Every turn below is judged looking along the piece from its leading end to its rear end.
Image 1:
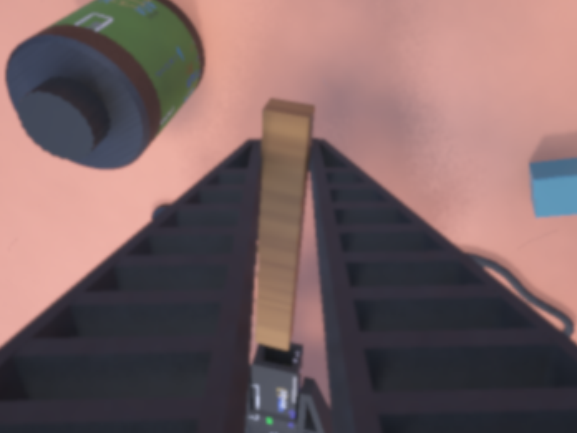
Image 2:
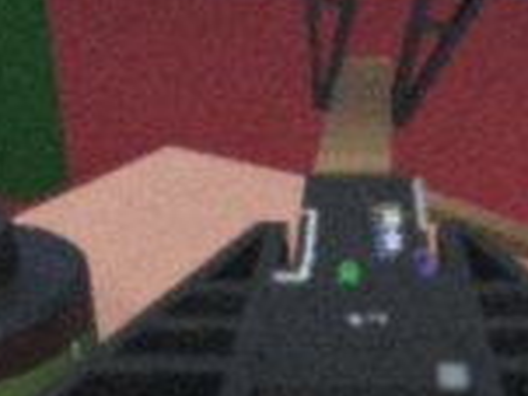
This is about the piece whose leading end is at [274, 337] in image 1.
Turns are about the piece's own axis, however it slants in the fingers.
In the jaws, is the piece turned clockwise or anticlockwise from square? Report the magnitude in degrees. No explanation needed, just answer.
15 degrees anticlockwise
